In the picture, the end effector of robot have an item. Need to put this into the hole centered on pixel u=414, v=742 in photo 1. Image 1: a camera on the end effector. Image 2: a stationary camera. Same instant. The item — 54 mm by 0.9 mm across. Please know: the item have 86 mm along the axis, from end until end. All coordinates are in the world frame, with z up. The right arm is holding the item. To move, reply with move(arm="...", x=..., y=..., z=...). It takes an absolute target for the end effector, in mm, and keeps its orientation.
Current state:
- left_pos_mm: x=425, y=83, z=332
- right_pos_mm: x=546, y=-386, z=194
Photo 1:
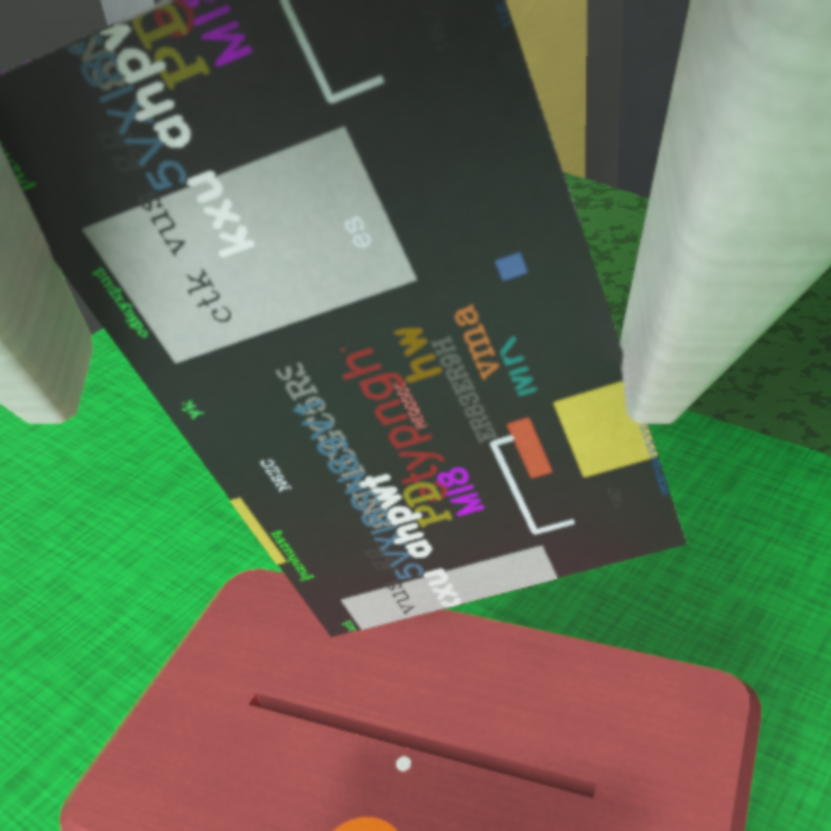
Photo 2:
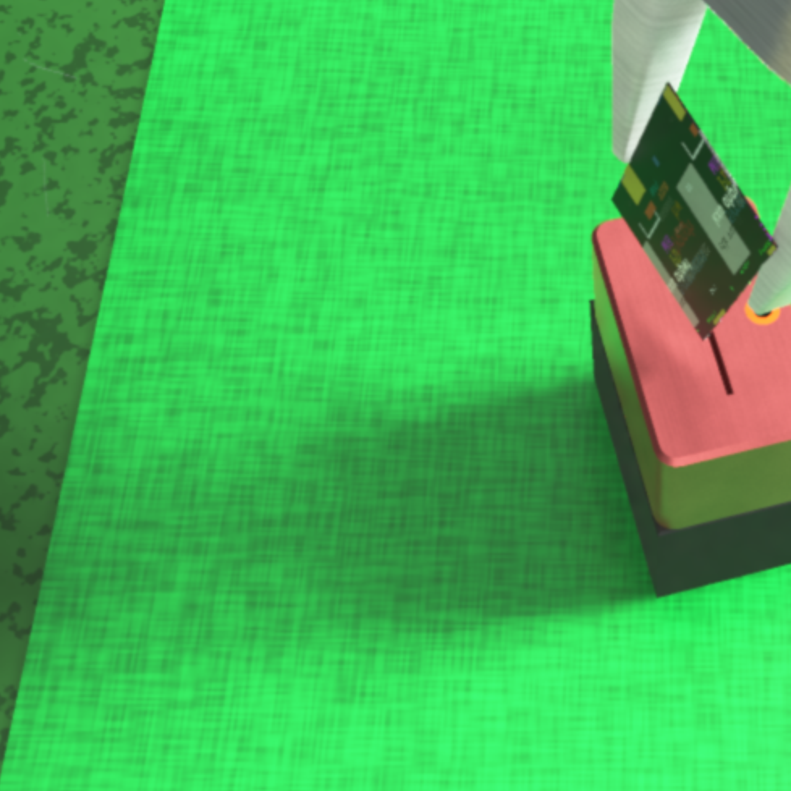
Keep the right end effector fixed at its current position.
move(arm="right", x=546, y=-386, z=194)
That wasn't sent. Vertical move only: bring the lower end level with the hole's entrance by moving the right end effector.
move(arm="right", x=546, y=-386, z=173)
